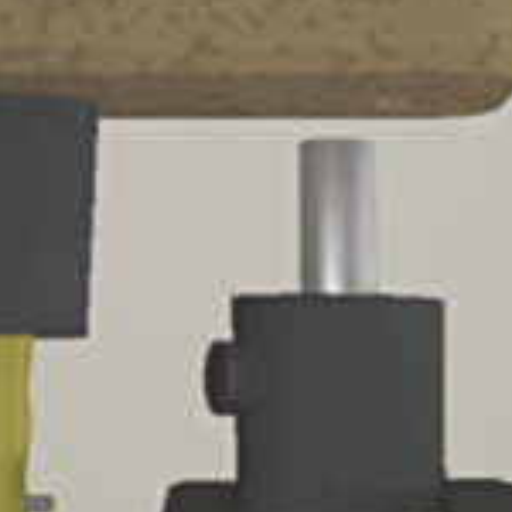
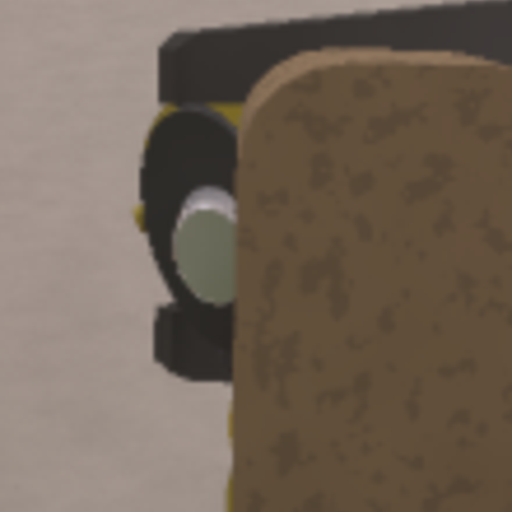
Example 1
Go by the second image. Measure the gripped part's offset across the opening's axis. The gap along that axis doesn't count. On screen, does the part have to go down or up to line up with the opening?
Up

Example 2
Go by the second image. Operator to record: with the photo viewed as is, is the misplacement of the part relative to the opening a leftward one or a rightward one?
Leftward

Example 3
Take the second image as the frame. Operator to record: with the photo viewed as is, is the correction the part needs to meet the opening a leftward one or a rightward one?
Rightward
